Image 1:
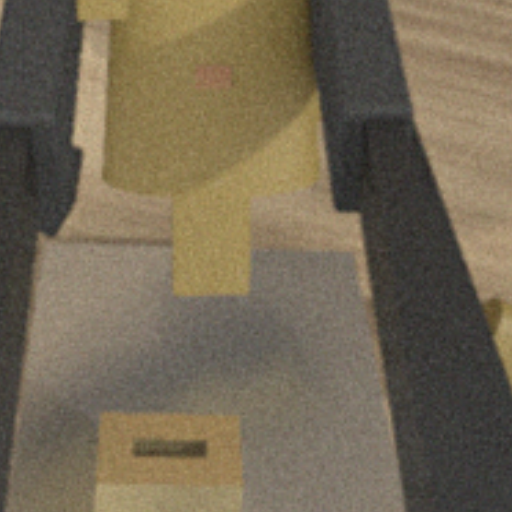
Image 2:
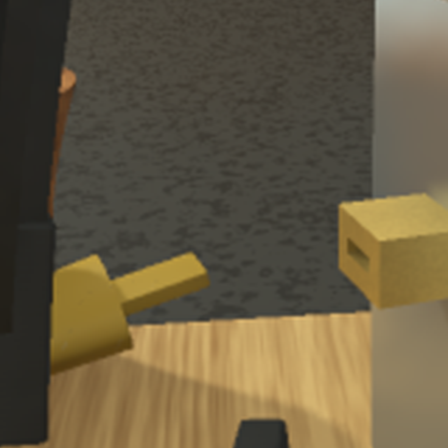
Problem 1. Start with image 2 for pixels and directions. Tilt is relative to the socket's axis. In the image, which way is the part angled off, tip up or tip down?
Tip up
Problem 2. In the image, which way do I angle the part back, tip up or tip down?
Tip down
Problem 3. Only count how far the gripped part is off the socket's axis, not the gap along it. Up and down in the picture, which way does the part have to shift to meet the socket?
Down
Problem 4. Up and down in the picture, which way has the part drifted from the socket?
Up
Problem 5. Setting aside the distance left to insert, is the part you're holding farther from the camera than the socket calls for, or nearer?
Farther
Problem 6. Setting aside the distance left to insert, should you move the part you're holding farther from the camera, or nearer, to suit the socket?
Nearer
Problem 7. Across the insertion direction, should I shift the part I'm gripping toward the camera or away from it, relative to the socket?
I should shift it toward the camera.
